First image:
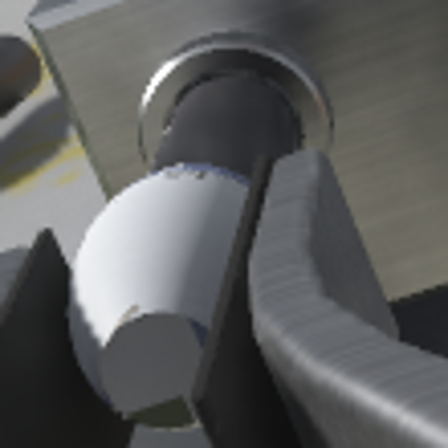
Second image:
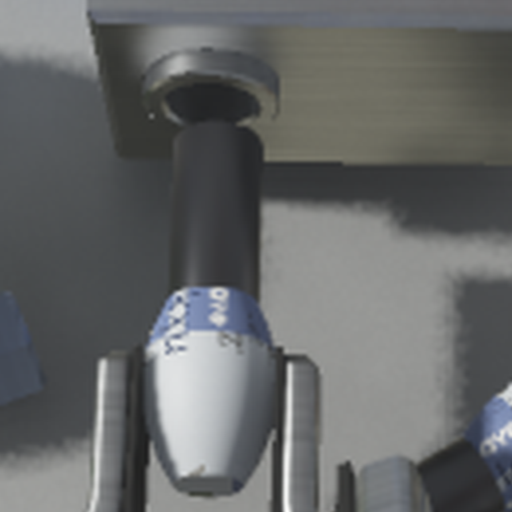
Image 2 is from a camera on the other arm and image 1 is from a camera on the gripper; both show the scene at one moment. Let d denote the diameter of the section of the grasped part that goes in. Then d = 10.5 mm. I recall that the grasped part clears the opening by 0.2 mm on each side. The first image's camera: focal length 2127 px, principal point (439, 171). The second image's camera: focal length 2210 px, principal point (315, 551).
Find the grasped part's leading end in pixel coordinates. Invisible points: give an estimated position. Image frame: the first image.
(233, 137)
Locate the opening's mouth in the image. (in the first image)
(233, 135)
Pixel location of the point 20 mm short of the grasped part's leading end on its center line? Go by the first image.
(205, 231)
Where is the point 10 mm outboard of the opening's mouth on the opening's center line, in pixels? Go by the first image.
(220, 178)
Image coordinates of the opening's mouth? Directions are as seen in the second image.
(211, 107)
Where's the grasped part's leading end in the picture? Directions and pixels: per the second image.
(218, 141)
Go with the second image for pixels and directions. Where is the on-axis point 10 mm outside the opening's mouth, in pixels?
(208, 183)
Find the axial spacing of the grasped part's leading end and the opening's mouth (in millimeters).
5.2
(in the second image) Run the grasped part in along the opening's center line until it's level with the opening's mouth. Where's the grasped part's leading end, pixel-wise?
(220, 101)
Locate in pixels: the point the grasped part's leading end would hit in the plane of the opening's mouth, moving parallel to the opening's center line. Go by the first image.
(239, 116)
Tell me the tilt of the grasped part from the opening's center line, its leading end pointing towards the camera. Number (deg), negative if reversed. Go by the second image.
0
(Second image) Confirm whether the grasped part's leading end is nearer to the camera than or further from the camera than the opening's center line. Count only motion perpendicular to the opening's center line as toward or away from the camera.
Nearer
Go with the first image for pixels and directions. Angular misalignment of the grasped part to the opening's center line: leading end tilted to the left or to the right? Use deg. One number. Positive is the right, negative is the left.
0
